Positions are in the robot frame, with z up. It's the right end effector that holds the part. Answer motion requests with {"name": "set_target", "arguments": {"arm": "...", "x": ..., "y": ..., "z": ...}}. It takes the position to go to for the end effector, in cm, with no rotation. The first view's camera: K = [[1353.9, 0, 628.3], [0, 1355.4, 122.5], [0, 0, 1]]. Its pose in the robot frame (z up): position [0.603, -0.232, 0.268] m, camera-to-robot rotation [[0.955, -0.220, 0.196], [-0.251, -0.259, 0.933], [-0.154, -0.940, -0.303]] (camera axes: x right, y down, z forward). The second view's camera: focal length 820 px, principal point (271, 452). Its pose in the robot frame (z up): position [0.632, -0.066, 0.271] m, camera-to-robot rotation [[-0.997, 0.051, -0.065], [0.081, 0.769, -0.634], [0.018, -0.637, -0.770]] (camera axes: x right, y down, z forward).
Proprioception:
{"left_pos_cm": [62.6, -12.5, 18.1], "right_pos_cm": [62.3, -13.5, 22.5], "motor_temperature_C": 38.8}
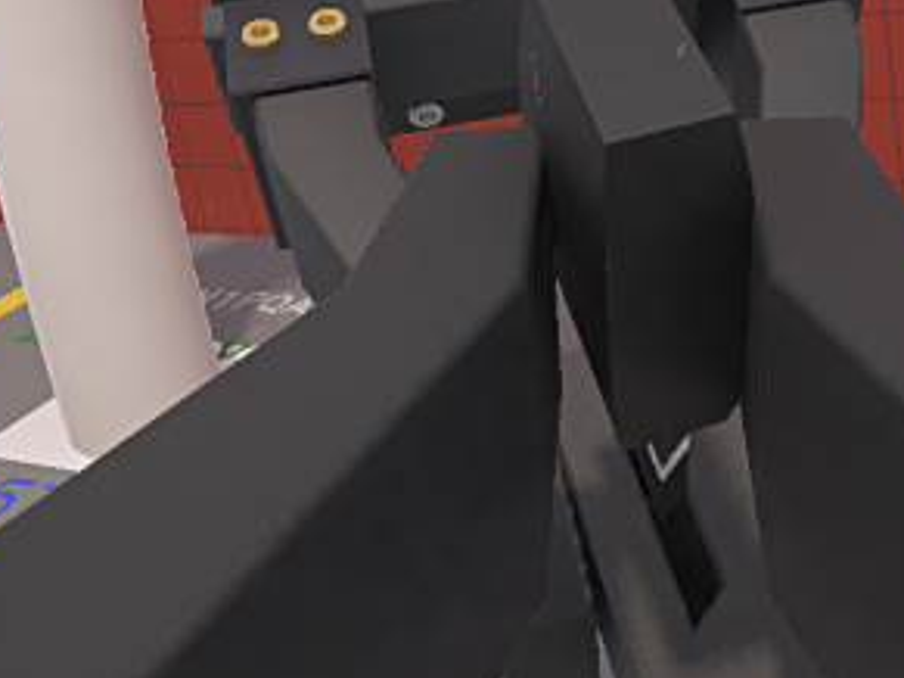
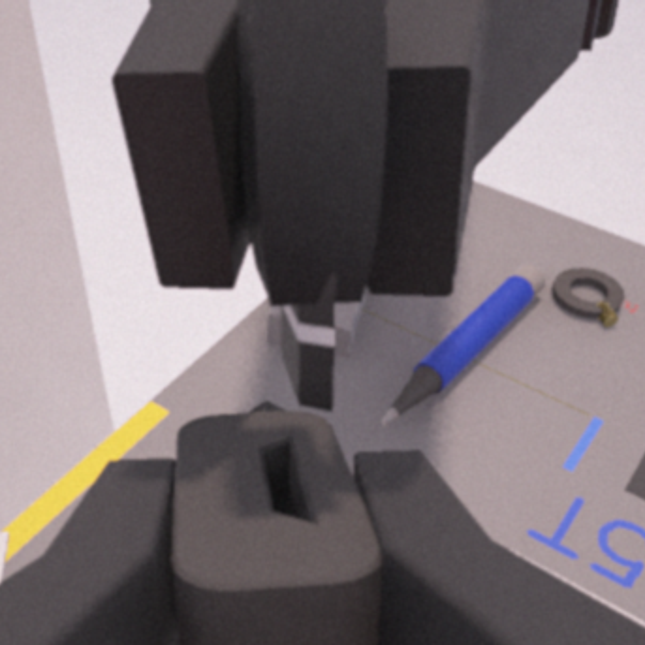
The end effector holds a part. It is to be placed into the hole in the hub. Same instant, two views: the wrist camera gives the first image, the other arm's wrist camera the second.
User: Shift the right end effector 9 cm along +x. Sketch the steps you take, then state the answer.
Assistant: Now at [62.3, -13.5, 22.5]
Move by [9.0, 0.0, 0.0]
x: 62.3 + 9.0 = 71.3
y: -13.5 + 0.0 = -13.5
z: 22.5 + 0.0 = 22.5
=> {"name": "set_target", "arguments": {"arm": "right", "x": 71.3, "y": -13.5, "z": 22.5}}
